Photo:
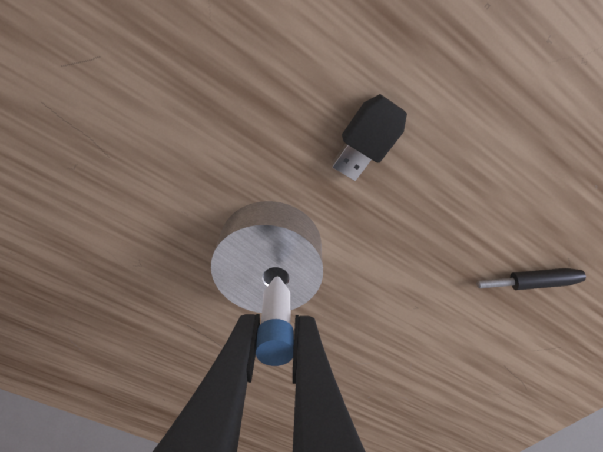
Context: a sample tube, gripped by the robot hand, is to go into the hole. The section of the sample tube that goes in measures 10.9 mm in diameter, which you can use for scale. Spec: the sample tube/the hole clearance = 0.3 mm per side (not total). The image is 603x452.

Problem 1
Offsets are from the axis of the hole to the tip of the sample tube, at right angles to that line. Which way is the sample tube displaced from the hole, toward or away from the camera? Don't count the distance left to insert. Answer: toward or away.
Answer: toward
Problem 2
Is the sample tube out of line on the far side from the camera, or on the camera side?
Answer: On the camera side, 4.9 mm.
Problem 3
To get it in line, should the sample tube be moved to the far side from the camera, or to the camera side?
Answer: To the far side from the camera, 4.9 mm.
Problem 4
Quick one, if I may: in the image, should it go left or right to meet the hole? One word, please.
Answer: left
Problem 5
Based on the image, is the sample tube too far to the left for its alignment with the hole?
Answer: No
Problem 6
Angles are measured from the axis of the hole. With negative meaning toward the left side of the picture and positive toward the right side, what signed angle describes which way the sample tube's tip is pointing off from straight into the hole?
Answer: -3°
